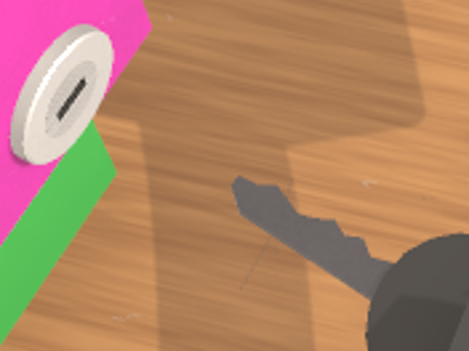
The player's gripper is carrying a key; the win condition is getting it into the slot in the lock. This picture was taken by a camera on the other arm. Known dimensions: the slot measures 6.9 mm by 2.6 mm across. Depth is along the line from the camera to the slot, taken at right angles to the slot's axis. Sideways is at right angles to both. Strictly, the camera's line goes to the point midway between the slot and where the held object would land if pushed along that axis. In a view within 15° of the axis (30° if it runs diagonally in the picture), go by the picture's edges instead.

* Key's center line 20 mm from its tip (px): [352, 259]
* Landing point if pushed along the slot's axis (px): [74, 98]
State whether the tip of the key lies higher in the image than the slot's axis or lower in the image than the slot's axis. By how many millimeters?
0 mm
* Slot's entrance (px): [71, 99]
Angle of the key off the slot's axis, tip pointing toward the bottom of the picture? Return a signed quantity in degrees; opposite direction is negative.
-5
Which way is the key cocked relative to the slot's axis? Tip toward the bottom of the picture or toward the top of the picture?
Up
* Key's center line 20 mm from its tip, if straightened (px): [357, 246]
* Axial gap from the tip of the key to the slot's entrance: 28 mm
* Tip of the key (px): [235, 182]
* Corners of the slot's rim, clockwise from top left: [83, 76], [86, 83], [59, 122], [55, 114]
